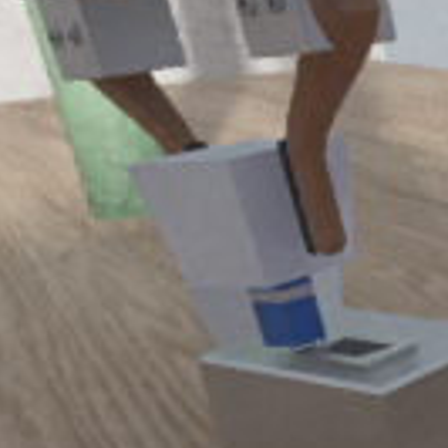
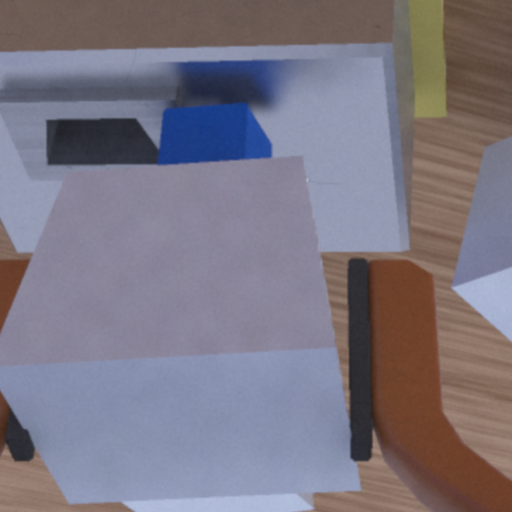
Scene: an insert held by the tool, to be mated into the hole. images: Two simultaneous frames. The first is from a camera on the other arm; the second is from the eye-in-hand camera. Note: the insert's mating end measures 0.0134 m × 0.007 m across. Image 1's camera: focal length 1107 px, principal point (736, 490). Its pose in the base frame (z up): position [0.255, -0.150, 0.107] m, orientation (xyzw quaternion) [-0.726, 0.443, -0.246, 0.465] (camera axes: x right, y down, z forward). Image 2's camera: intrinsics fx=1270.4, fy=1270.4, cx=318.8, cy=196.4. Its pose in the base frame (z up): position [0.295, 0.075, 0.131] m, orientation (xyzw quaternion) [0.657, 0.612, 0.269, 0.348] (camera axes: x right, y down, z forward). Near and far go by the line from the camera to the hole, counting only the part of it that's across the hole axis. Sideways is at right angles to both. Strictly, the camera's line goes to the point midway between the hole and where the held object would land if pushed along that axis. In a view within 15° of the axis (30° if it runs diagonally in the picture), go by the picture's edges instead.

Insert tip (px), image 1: (293, 342)
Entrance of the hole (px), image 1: (354, 347)
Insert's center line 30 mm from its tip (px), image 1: (250, 198)
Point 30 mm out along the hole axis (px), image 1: (322, 201)
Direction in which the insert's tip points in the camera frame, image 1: [0.12, 0.90, 0.41]
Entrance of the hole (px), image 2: (99, 142)
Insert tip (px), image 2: (210, 124)
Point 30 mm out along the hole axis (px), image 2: (48, 360)
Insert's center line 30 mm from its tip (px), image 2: (194, 348)
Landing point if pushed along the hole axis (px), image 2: (211, 120)
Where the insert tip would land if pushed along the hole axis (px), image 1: (294, 345)

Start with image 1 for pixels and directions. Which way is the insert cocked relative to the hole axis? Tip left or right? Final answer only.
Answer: Right

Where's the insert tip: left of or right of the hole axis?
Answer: Left

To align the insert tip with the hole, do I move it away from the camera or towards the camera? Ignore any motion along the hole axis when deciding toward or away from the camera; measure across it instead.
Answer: Towards

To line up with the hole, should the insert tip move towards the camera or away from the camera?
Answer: Towards

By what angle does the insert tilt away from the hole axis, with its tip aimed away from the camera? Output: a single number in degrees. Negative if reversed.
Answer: -3

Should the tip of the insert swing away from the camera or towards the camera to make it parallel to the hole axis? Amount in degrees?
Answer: Away, 3 degrees
